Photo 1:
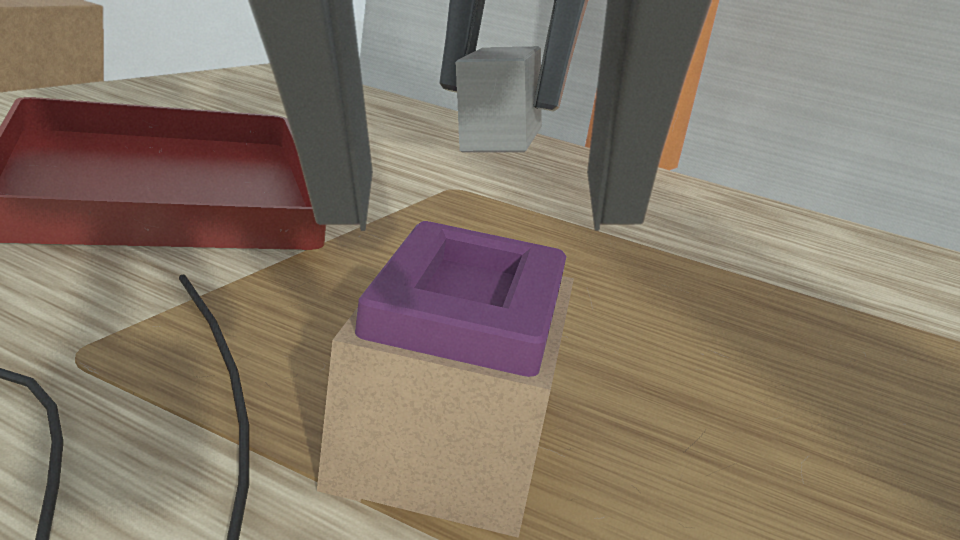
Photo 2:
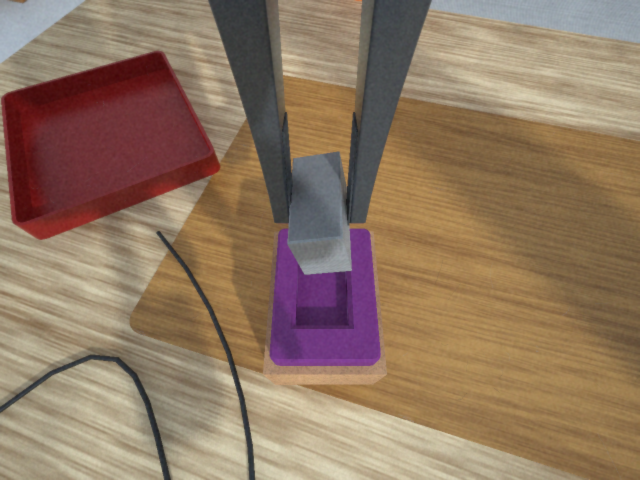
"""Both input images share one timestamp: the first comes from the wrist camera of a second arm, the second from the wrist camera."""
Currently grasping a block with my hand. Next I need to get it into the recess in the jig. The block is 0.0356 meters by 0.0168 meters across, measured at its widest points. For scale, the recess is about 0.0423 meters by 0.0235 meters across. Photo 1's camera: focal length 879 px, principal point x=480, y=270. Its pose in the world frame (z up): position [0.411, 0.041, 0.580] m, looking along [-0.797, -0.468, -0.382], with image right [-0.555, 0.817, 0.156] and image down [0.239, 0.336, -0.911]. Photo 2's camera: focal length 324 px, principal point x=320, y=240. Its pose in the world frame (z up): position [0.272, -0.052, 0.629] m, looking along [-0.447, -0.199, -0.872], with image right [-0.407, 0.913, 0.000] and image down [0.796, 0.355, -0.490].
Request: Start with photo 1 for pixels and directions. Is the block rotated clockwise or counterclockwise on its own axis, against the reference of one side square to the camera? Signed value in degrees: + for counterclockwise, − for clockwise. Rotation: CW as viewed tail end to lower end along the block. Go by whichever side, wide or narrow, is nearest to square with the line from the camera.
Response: -9
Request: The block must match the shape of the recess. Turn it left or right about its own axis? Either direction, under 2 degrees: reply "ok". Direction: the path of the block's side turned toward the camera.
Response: ok
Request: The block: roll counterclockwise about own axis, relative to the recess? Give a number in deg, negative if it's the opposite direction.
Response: 0
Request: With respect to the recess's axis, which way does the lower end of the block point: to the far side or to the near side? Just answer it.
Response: near side
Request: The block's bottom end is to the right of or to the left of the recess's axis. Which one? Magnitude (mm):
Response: right, 2.6 mm
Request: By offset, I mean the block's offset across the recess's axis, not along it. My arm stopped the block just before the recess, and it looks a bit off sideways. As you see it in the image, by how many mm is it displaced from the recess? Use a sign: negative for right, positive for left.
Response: -2.6 mm
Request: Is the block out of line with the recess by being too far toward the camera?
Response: No
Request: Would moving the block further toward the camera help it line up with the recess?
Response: Yes
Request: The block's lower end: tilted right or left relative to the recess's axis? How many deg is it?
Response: right, 11 degrees
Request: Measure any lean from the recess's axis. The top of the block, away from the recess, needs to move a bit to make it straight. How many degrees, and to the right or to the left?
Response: 11° to the right
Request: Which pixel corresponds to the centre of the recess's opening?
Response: x=472, y=265
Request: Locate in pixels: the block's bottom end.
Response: x=503, y=139
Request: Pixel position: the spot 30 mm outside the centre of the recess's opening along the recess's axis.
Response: x=489, y=161
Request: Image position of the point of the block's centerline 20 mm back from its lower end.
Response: x=501, y=63
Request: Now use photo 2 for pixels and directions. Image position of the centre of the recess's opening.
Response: x=322, y=278
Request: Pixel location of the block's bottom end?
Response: x=327, y=231
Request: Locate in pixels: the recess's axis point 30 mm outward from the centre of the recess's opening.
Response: x=322, y=249
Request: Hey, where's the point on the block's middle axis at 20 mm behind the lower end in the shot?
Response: x=316, y=198
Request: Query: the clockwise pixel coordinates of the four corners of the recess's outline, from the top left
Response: x=298, y=239, x=345, y=239, x=349, y=324, x=295, y=324
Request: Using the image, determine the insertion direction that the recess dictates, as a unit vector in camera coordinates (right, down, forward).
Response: [0.00, 0.49, 0.87]
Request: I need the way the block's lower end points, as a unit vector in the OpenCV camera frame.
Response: [0.20, 0.51, 0.84]
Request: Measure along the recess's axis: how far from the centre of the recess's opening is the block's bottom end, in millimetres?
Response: 35.0 mm
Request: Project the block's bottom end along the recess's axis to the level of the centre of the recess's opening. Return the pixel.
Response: x=326, y=268
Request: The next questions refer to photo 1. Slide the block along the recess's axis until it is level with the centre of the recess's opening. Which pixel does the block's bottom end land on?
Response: x=482, y=260
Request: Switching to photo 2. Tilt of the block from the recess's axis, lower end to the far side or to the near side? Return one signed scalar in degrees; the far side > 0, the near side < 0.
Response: -2
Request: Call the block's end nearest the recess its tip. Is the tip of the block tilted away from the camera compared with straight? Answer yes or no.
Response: no
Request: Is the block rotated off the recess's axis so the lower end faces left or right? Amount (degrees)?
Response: right, 12 degrees
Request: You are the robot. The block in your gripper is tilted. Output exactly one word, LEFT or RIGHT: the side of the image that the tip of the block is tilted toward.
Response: RIGHT
